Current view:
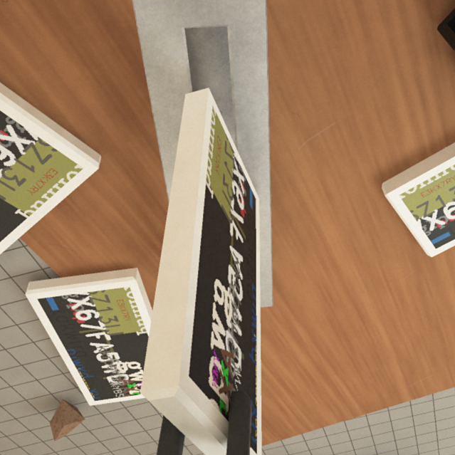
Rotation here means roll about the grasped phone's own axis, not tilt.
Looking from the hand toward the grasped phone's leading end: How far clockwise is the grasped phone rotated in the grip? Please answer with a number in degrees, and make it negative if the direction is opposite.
-16
